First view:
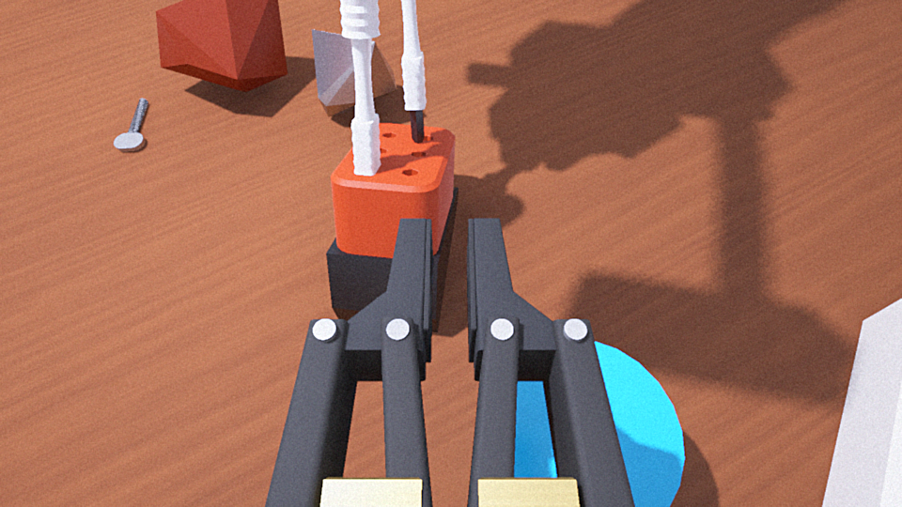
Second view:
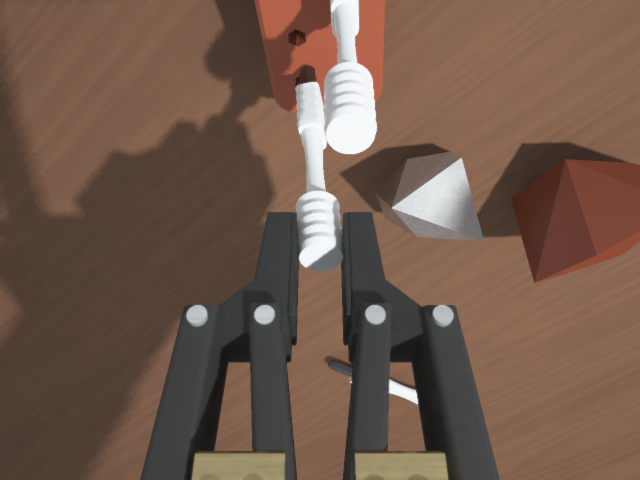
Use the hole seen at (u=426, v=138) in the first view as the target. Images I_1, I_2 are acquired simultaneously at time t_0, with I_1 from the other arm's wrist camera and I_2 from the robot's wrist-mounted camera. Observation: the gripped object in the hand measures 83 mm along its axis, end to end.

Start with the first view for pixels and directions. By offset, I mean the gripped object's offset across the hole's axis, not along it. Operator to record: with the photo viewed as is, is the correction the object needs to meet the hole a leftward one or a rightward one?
Rightward
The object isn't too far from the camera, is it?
No, it isn't.
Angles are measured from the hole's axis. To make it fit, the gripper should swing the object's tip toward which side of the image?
Left
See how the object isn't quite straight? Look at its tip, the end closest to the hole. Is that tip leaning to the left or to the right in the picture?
Right
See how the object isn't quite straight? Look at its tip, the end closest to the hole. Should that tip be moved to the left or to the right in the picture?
Left
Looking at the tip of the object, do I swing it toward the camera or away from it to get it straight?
Toward
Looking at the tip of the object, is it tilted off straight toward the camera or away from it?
Away
